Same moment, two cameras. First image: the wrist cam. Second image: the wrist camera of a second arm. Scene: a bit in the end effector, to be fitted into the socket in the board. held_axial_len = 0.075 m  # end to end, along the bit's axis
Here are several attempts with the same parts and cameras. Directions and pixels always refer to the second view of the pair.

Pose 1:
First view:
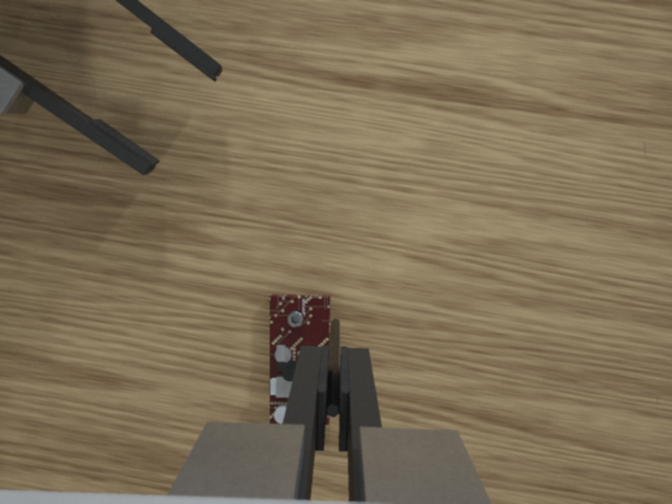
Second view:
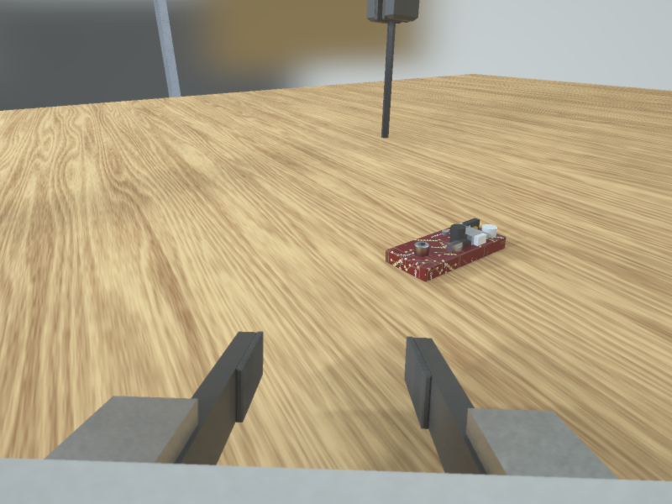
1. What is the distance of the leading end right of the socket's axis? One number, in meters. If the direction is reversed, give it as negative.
-0.020
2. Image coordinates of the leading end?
(384, 137)
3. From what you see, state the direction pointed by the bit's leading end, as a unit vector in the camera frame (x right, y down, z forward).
[-0.03, 0.94, 0.33]

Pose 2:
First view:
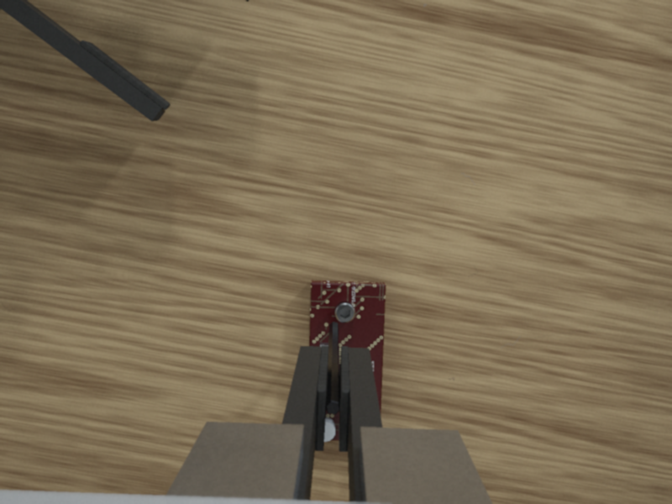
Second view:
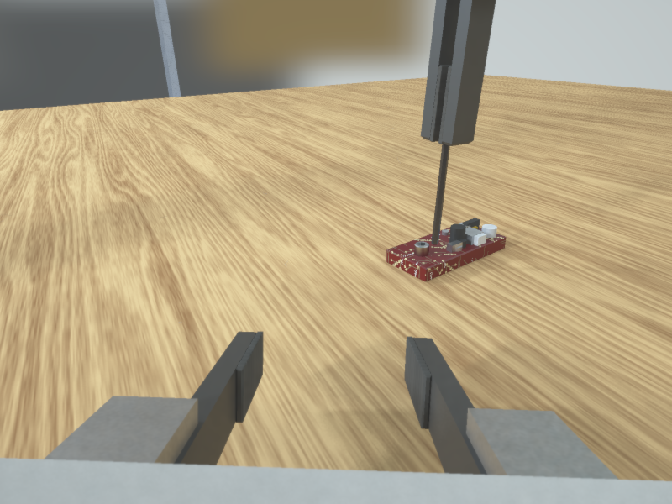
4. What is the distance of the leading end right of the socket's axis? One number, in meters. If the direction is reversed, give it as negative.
0.006
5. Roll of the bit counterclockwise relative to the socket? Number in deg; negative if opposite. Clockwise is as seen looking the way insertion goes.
16.6
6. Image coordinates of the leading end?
(434, 243)
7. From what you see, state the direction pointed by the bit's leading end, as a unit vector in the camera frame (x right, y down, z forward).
[-0.02, 0.90, 0.43]

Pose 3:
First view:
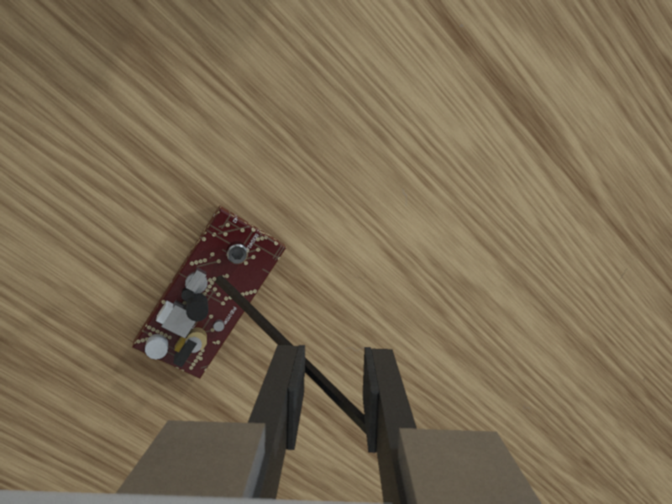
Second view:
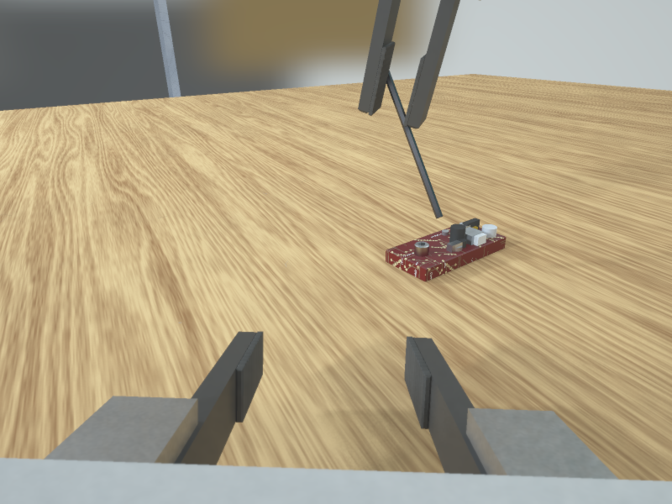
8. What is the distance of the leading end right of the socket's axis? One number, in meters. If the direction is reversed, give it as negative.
0.008
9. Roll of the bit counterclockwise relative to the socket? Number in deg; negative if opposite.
13.5
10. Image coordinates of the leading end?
(439, 217)
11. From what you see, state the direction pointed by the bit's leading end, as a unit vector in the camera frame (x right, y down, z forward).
[0.34, 0.94, 0.00]

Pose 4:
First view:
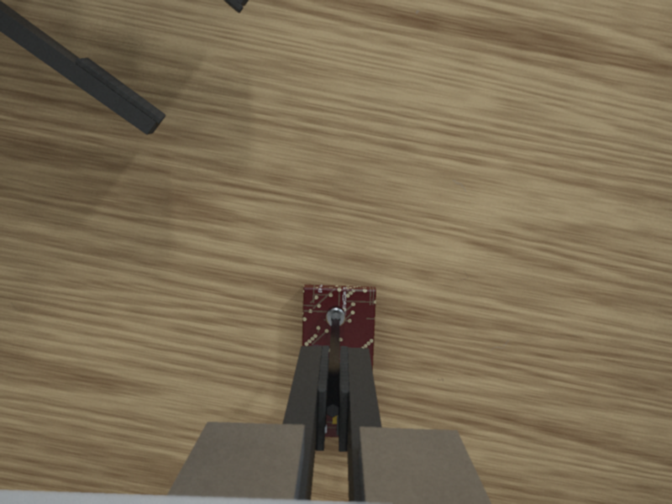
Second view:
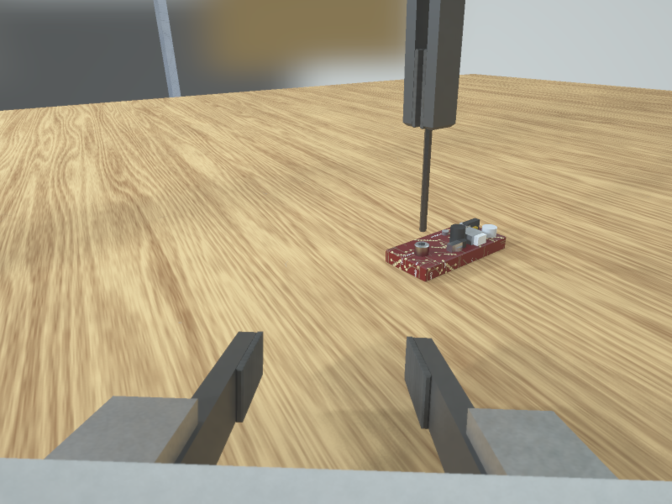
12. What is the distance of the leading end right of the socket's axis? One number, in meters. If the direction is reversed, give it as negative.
0.000
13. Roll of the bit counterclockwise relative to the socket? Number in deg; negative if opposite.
0.0
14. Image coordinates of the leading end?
(422, 230)
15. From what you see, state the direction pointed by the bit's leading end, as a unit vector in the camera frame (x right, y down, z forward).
[0.03, 0.91, 0.42]
